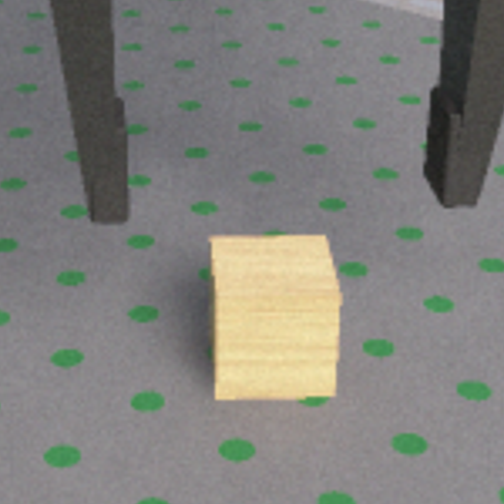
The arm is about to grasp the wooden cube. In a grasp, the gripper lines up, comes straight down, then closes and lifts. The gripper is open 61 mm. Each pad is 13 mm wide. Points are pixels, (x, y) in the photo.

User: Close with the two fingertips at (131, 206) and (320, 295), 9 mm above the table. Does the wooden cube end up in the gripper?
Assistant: No
